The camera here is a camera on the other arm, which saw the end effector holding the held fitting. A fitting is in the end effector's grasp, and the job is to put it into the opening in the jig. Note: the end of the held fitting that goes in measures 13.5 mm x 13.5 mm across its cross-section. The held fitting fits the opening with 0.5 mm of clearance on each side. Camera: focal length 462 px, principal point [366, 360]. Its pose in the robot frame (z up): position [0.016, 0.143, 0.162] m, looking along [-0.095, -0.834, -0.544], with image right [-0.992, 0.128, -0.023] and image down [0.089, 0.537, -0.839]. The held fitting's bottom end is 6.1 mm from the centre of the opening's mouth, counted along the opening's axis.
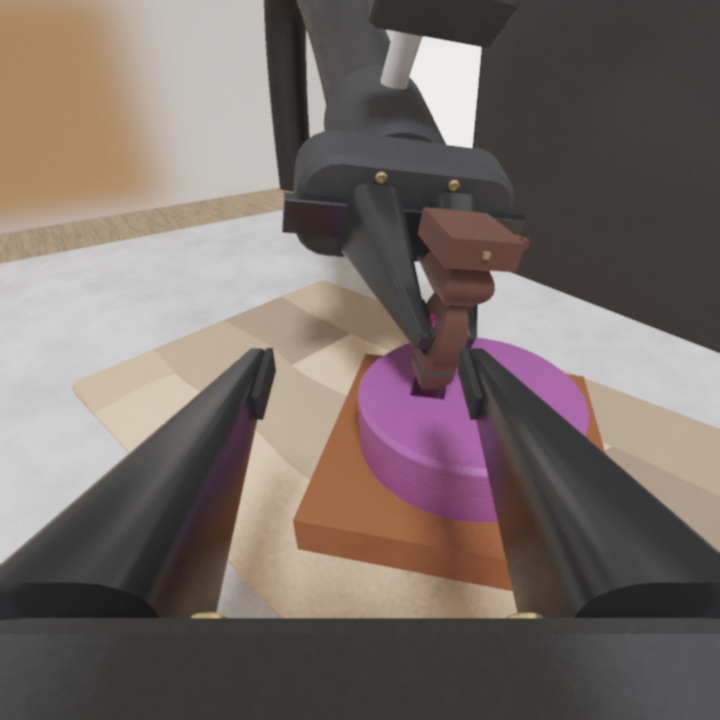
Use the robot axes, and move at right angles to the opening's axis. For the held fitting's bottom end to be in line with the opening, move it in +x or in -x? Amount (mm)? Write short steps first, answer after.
Move right ≈ 0.4 mm, along [-0.96, 0.27, 0.00]
Move away from the camera ≈ 5.6 mm, along [-0.27, -0.96, 0.00]
x: 0.4 × -0.96 + 5.6 × -0.27 = -1.9 mm
=> 1.9 mm -x
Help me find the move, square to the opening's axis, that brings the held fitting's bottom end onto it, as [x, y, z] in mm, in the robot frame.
[-1.9, -5.3, 0.0]
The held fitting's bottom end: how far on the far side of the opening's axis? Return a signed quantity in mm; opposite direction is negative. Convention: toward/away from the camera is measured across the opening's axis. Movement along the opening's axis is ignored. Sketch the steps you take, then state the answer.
Lower end at [428, 383], opening at [428, 387]
Gap along the axis ≈ 6.1 mm
Pushed straight in, it lands at [427, 395]
Its miss has a component of 7.9 px towards the camera
Scale that way ≈ 1.41 px/mm
Offset = 7.9 / 1.41 = 5.6 mm
=> -5.6
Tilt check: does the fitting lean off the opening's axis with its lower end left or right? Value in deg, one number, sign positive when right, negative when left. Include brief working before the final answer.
Lower end at [428, 383]
50 mm back along its center line: [458, 270]
If it were straight, that would be at [435, 268]
The difference has a component of 23.9 px right
At about 2.88 px/mm, that's 23.9 / 2.88 = 8.3 mm
Its upper end leans asin(8.3 / 50) = 10° that way, so its lower end points left
=> -10
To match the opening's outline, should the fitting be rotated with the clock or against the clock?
with
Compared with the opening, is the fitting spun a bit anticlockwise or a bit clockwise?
anticlockwise
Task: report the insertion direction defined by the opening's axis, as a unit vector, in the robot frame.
[0.00, 0.00, -1.00]
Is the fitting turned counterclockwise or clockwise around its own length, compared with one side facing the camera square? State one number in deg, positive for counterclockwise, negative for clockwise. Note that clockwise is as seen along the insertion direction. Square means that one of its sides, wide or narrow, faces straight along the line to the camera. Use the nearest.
26
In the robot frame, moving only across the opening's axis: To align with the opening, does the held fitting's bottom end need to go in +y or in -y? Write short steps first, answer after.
Move right ≈ 0.4 mm, along [-0.96, 0.27, 0.00]
Move away from the camera ≈ 5.6 mm, along [-0.27, -0.96, 0.00]
y: 0.4 × 0.27 + 5.6 × -0.96 = -5.3 mm
=> -y
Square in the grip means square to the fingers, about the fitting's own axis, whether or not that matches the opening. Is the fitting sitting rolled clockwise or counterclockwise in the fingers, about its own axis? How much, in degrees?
0 deg
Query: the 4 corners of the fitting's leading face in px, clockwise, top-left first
[416, 377], [434, 377], [440, 389], [421, 389]
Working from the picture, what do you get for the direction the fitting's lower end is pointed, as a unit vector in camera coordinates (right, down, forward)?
[-0.14, 0.82, 0.55]
